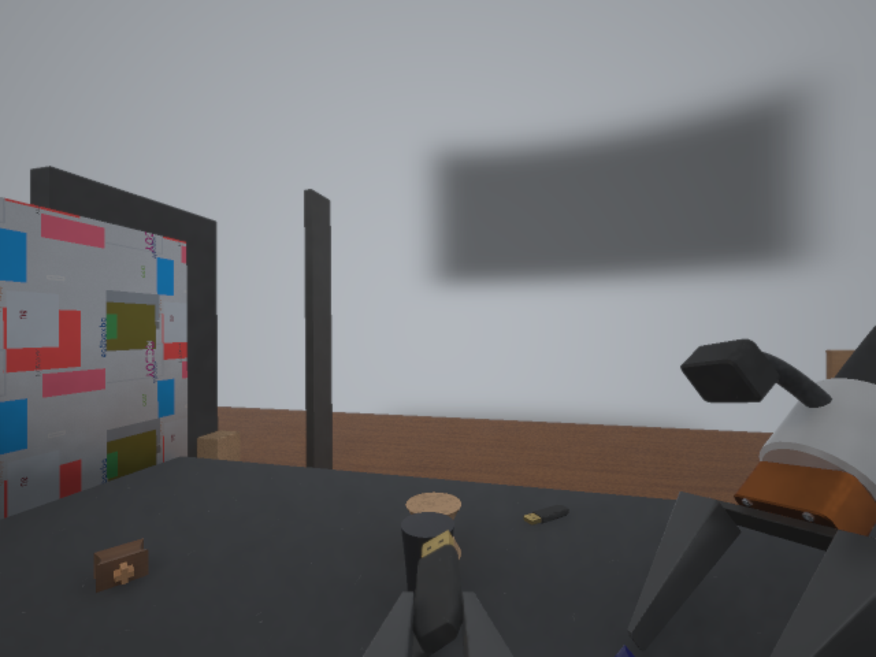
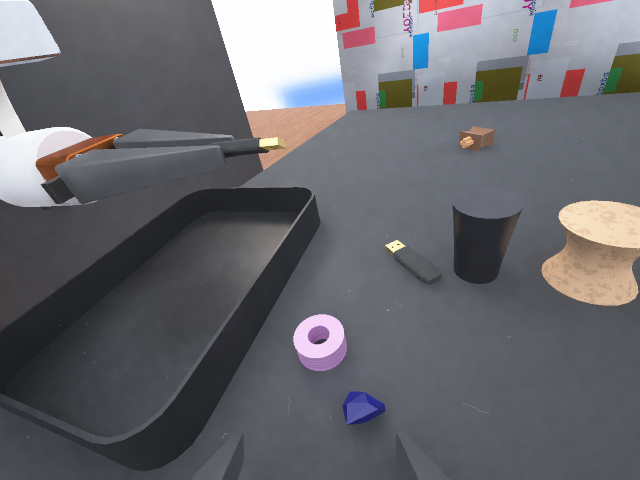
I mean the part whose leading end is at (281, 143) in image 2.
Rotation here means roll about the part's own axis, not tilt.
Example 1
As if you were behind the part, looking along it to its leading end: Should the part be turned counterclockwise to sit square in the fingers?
no
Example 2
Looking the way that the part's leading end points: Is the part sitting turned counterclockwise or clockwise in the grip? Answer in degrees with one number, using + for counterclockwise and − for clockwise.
30
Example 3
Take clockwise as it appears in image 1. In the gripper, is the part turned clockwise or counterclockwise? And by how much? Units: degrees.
30 degrees counterclockwise
